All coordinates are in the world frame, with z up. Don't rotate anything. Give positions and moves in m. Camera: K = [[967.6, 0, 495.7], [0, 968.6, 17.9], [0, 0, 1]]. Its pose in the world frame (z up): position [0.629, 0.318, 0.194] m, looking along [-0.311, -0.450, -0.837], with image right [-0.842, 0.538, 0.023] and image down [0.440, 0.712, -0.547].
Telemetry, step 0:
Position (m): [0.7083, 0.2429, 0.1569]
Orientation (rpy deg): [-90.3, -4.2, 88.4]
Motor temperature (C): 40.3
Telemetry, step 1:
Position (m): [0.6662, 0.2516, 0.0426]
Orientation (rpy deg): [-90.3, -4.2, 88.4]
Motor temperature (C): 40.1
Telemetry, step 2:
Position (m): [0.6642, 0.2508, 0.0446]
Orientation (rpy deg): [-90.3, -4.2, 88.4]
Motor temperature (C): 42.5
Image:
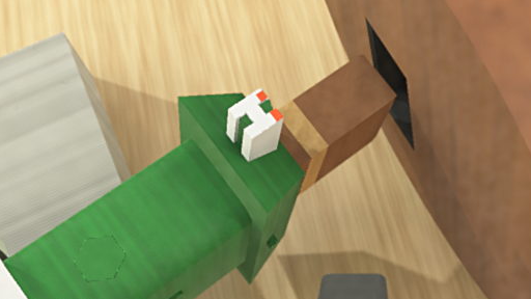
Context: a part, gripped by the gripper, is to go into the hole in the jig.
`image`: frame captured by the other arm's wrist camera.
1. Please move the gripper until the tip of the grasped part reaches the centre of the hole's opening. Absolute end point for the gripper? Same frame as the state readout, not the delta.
[0.6605, 0.2525, 0.0473]
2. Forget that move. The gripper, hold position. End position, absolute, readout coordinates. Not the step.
[0.6642, 0.2508, 0.0446]
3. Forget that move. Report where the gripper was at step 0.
[0.7083, 0.2429, 0.1569]
